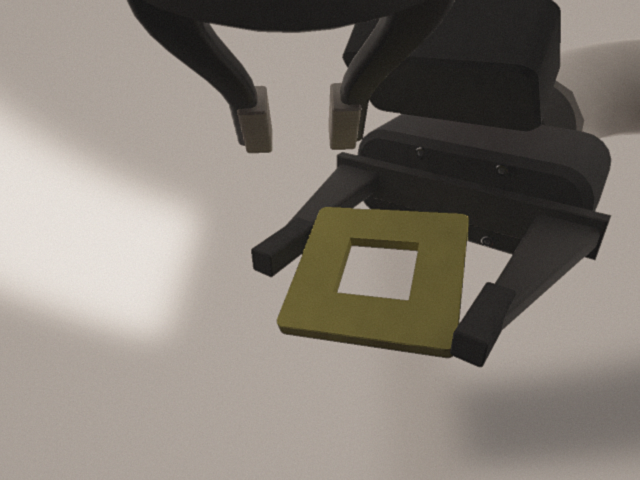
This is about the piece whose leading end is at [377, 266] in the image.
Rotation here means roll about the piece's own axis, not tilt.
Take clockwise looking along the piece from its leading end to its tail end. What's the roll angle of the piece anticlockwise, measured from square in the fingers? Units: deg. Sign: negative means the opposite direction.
18
